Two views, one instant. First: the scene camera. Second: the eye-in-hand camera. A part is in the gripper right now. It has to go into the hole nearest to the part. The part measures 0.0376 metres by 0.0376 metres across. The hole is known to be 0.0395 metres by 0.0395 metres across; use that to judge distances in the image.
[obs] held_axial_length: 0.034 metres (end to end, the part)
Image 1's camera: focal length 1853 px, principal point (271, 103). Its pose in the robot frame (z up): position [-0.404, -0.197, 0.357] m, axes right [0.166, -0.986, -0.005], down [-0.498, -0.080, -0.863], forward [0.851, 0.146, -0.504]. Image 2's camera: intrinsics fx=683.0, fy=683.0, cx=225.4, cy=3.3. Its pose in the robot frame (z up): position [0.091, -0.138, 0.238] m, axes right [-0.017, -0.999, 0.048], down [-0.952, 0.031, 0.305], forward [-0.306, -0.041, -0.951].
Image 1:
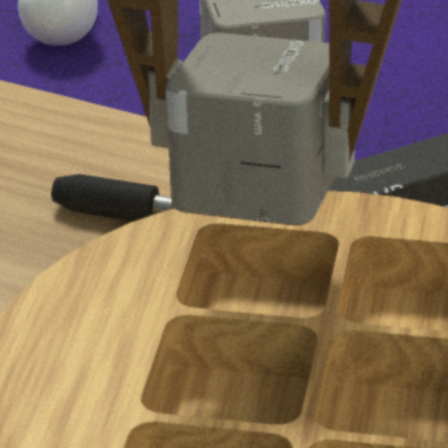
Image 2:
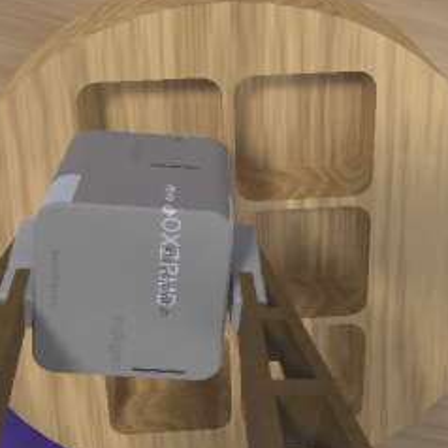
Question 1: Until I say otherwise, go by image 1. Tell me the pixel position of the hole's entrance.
(259, 268)
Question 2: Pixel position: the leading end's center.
(257, 186)
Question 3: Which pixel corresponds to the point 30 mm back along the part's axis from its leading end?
(254, 81)
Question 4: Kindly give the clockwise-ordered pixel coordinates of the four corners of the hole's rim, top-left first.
(200, 221), (341, 233), (322, 319), (171, 305)
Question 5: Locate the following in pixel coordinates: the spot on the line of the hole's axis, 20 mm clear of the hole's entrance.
(258, 206)
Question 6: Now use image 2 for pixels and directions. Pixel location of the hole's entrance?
(152, 145)
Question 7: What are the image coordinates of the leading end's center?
(146, 204)
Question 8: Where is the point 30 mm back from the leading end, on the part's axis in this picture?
(132, 282)
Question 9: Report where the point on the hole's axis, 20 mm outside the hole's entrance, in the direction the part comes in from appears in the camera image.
(148, 185)
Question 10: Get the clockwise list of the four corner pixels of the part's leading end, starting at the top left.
(73, 129), (227, 140), (215, 275), (69, 266)
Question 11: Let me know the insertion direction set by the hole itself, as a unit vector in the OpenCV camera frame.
[-0.05, -0.31, 0.95]
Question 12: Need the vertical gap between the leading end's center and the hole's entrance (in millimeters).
26.8 mm
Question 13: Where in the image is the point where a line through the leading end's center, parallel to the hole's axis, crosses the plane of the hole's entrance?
(152, 148)
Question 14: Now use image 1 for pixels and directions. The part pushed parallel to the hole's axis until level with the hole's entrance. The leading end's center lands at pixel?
(258, 270)
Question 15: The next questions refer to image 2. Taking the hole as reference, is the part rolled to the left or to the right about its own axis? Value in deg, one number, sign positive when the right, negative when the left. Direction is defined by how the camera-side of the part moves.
6.3
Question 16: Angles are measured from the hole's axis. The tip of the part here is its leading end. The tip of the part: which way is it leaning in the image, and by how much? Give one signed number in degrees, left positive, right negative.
-2.2°
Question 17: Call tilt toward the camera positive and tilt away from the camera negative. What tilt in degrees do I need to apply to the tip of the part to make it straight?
+4.3°
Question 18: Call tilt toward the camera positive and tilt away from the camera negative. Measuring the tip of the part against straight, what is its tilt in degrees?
-4.3°
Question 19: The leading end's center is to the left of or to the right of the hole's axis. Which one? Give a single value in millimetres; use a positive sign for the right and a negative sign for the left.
0.1
